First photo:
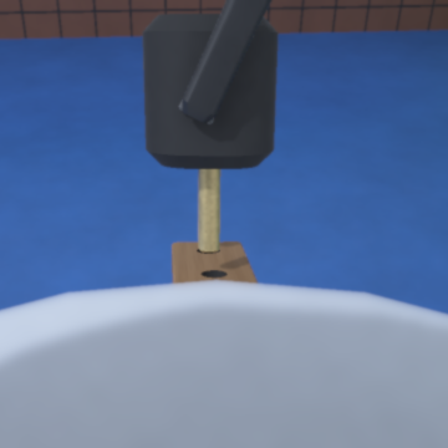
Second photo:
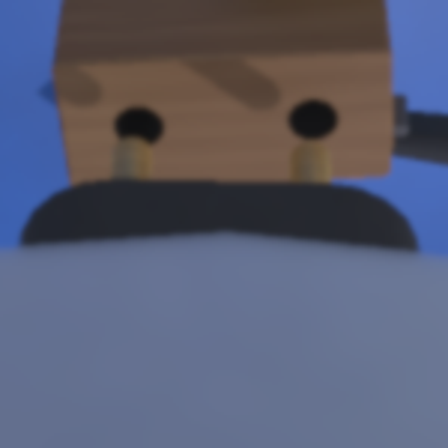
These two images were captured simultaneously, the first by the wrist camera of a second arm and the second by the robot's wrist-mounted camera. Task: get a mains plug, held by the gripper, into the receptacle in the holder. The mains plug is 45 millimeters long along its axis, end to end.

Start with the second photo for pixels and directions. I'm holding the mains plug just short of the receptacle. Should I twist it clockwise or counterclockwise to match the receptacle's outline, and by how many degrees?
Counterclockwise, 4 degrees.
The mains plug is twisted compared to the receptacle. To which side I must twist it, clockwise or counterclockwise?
Counterclockwise
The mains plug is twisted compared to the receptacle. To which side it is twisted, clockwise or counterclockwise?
Clockwise
